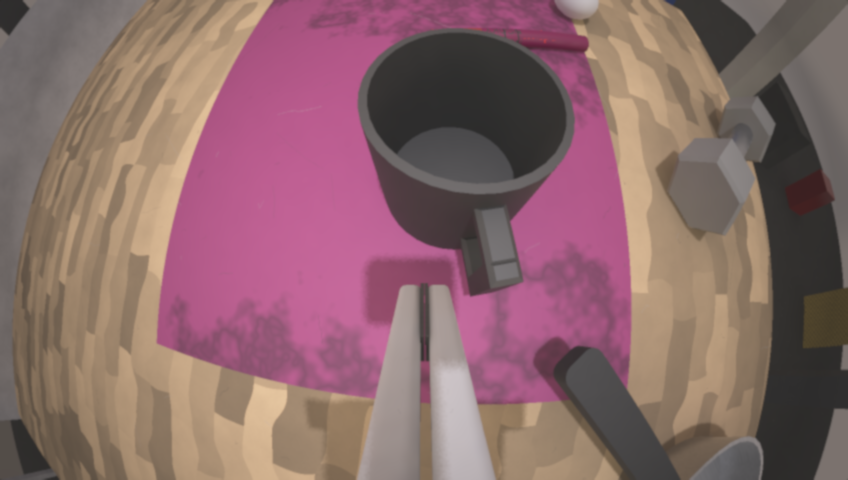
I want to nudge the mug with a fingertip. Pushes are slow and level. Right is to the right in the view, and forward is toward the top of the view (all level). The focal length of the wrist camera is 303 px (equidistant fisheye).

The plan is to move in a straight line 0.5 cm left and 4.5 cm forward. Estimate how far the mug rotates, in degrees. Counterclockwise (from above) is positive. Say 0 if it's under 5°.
-11
